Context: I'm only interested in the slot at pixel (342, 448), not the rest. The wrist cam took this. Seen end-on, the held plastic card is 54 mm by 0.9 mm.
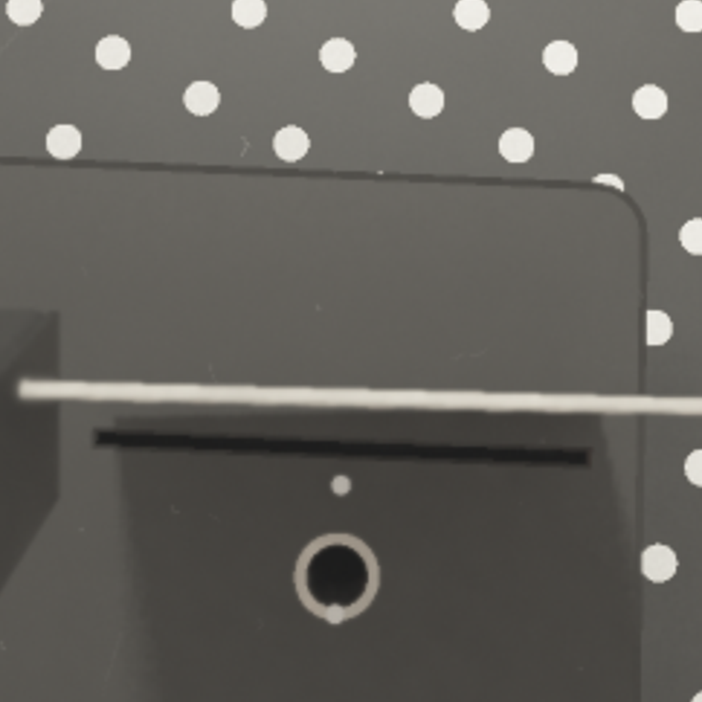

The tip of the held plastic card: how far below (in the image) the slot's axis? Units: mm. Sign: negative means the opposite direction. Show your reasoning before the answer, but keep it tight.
Tip at (356, 402), slot at (342, 448)
Gap along the axis ≈ 2.1 mm
Pushed straight in, it lands at (356, 402)
Its miss has a component of 45.8 px toward the top of the picture
Scale that way ≈ 9.17 px/mm
Offset = 45.8 / 9.17 = 5.0 mm
Final answer: -5.0
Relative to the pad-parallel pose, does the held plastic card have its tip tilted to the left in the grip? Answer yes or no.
Yes
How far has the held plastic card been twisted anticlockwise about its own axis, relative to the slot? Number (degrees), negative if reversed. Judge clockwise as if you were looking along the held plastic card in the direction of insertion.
1
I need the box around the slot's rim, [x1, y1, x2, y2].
[103, 432, 579, 463]
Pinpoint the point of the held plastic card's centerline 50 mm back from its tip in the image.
(398, 401)
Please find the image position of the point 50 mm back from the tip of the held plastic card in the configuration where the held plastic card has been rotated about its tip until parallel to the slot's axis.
(354, 398)
